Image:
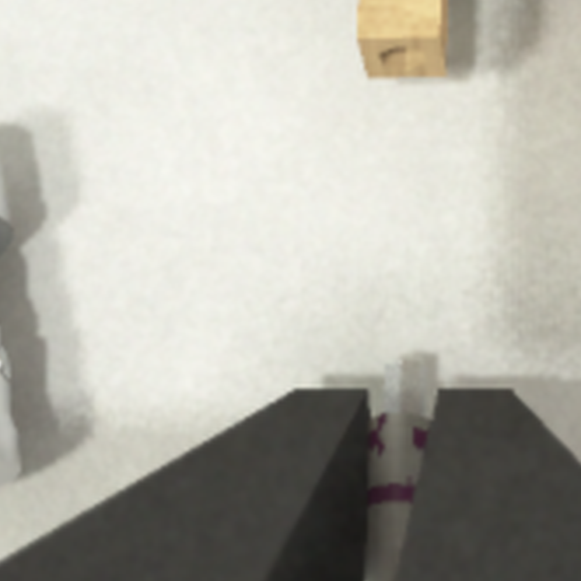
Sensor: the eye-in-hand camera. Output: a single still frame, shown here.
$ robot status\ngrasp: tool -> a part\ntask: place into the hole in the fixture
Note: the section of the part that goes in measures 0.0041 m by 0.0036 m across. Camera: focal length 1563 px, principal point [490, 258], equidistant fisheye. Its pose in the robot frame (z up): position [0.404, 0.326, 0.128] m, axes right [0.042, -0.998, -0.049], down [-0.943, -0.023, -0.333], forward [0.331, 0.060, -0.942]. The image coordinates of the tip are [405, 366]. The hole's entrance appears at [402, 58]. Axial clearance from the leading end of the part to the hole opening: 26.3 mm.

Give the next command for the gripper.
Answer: Turn the part 4.2° clockwise, as seen from its tail end. Move the part 0.9 mm to the left and 11.3 mm toward the viewer. Then slide it straight in.

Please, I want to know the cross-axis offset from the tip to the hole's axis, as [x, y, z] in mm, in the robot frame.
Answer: [0.0, -0.4, 11.3]

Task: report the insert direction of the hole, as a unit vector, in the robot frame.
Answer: [1.00, 0.04, 0.00]

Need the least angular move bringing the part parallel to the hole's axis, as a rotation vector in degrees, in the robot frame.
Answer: [0, 0, 0]
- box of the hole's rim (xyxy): [379, 47, 425, 69]
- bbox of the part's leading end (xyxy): [385, 361, 425, 372]
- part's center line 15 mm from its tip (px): [403, 525]
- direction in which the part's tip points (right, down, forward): [0.00, -0.94, 0.33]
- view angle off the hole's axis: 63.2°
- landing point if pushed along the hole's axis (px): [410, 109]
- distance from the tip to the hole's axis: 11.3 mm
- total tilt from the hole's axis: 0.0°
